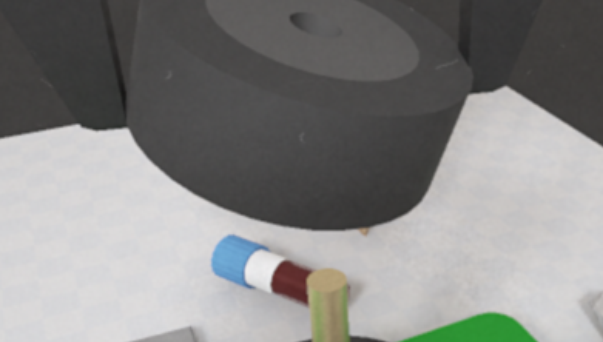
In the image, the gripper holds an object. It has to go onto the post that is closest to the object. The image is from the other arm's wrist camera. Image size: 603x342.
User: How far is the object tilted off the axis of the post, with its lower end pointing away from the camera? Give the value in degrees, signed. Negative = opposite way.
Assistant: 6
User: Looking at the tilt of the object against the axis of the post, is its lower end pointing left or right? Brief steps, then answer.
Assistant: Lower end at (285, 135)
20 mm back along its center line: (314, 29)
If it were straight, that would be at (274, 21)
The difference has a component of 39.0 px right
At about 6.38 px/mm, that's 39.0 / 6.38 = 6.1 mm
Its back end leans asin(6.1 / 20) = 18° that way, so its lower end points left
Final answer: Left
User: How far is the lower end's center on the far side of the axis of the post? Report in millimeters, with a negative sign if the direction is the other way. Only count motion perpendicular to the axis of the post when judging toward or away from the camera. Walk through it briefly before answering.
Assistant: Lower end at (285, 135), post at (326, 279)
Gap along the axis ≈ 34.1 mm
Pushed straight on, it lands at (299, 293)
Its miss has a component of 10.8 px closer to the camera
Scale that way ≈ 3.08 px/mm
Offset = 10.8 / 3.08 = 3.5 mm
Final answer: -3.5
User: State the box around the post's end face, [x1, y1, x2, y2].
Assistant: [307, 268, 346, 292]
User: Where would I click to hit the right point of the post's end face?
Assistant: (346, 278)
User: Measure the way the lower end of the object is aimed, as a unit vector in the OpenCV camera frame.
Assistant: [-0.30, 0.79, 0.54]
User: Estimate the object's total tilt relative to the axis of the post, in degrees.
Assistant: 19
